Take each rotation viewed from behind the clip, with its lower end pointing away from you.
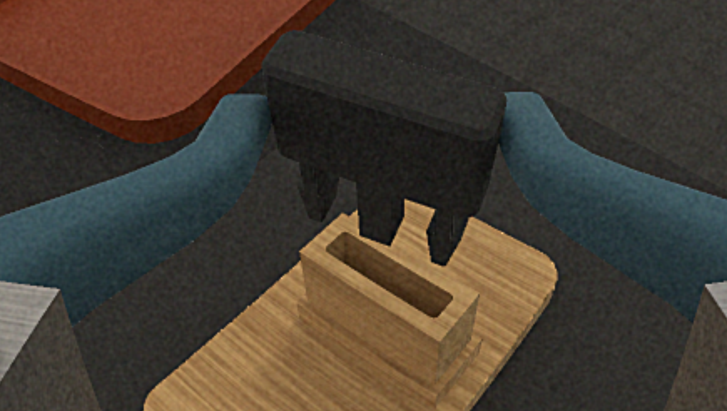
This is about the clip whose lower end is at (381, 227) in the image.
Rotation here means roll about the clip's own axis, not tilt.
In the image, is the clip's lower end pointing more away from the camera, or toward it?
away

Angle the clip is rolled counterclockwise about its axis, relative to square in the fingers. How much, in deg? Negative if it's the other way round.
-23

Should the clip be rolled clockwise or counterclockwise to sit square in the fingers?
counterclockwise
